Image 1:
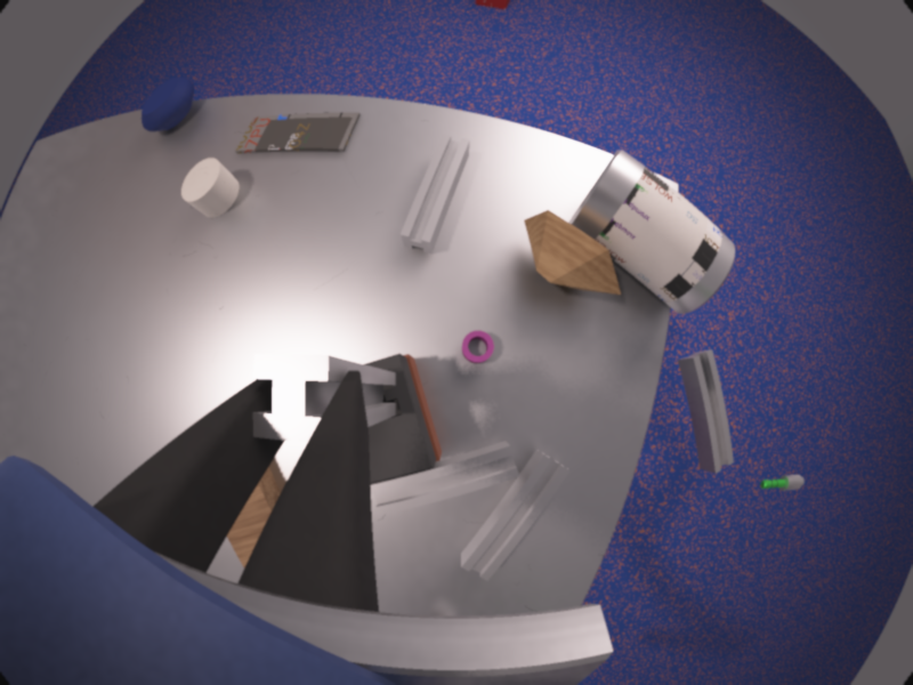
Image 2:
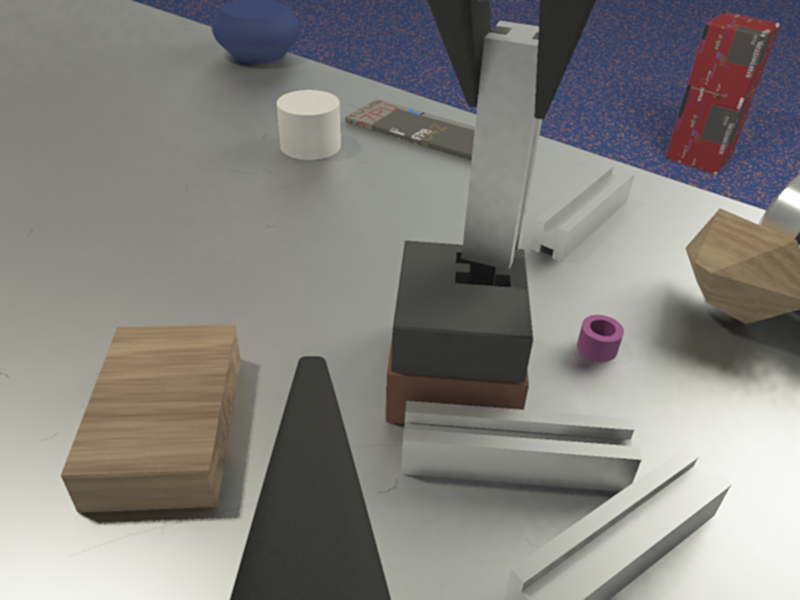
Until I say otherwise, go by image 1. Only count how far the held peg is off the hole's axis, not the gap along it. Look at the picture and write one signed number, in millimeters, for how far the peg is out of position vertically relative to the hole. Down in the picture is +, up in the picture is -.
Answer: -2.3 mm
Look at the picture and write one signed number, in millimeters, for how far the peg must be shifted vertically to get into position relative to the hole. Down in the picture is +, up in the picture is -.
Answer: +2.3 mm
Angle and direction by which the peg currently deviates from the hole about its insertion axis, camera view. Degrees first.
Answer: 17° clockwise
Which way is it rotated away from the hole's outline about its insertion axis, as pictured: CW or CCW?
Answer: CW
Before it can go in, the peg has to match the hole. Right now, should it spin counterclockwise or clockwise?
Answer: counterclockwise
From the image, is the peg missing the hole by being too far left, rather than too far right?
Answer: No
